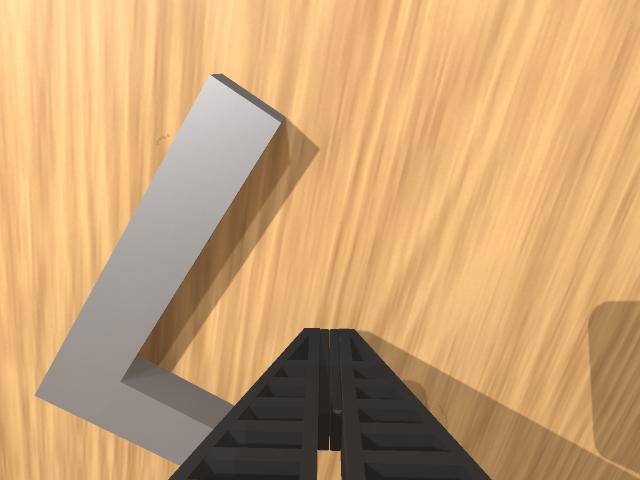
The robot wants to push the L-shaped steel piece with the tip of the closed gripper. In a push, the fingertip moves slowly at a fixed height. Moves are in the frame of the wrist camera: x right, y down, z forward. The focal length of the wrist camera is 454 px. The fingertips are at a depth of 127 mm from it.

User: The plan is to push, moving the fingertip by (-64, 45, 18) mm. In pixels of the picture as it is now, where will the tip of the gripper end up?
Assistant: (127, 472)

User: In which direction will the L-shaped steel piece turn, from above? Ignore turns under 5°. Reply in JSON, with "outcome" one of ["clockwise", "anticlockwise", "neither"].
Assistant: {"outcome": "clockwise"}

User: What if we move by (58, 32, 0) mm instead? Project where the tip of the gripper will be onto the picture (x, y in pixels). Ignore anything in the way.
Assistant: (535, 460)

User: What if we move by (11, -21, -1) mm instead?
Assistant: (370, 271)

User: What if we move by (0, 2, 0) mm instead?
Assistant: (329, 353)

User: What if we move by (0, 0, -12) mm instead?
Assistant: (329, 355)
